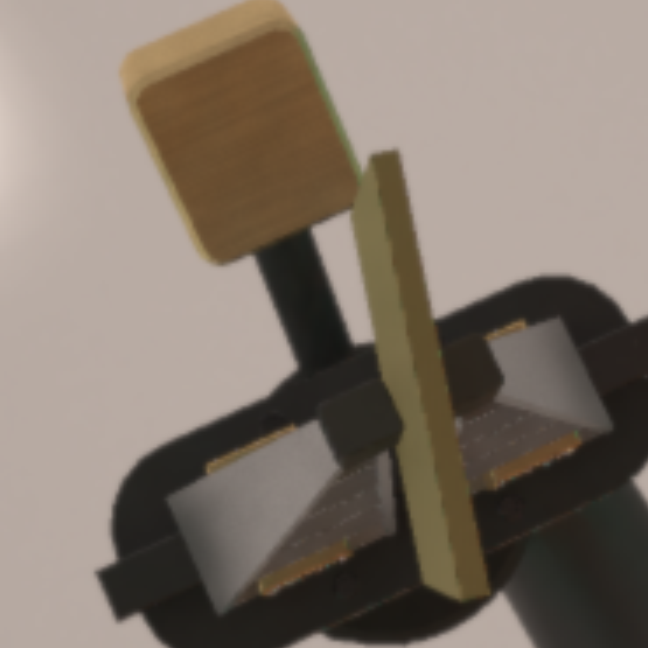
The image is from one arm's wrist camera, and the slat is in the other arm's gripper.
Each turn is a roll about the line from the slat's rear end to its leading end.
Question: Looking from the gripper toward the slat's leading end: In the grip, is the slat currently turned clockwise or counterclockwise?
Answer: Counterclockwise

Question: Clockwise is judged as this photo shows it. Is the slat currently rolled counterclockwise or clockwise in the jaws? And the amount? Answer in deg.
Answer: Clockwise, 13 degrees
